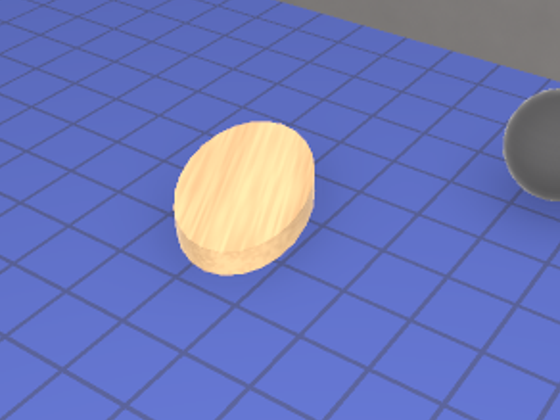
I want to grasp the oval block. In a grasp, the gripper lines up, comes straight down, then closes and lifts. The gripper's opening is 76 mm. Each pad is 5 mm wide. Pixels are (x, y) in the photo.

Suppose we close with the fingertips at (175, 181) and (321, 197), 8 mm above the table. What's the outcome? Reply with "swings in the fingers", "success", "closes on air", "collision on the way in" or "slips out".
success
